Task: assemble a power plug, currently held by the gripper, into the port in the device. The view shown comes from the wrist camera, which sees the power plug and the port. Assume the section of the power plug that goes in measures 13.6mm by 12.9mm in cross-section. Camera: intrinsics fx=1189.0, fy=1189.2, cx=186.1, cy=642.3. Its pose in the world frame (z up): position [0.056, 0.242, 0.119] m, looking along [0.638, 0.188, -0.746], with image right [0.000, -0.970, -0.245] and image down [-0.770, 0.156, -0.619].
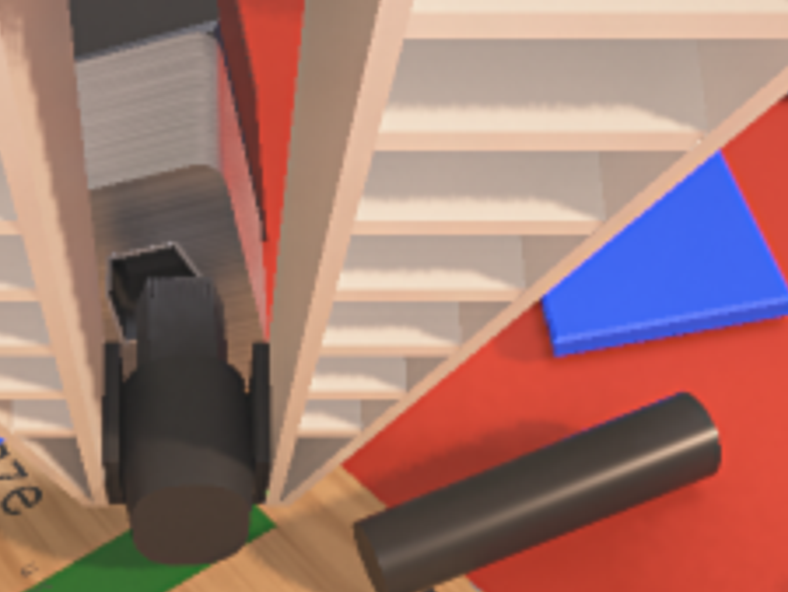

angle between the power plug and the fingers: 74 deg
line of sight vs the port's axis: 34 deg
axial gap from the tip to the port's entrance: 3 mm
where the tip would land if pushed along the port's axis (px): [179, 298]
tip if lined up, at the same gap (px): [154, 307]

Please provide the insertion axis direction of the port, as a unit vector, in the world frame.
[1.00, 0.00, 0.00]

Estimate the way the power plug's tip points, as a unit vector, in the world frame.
[0.99, 0.00, 0.16]

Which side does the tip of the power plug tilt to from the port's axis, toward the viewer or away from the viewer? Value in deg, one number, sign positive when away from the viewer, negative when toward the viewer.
-9

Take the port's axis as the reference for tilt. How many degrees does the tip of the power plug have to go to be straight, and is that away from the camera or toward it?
9°, away from the camera

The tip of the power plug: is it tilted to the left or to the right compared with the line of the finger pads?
left

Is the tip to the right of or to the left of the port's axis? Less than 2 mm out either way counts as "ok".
right

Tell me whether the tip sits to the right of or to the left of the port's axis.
right

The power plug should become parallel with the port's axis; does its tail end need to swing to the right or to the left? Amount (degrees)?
3 deg left

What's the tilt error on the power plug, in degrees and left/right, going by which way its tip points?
3° left

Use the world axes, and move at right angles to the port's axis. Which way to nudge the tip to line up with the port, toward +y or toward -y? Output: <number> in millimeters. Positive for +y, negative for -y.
3

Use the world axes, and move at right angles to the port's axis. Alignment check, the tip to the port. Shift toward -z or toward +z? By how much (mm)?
2 mm +z

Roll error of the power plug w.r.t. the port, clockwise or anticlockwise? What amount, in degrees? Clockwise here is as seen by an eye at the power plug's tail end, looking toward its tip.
14 deg clockwise

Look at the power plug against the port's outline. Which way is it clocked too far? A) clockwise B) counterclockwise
A
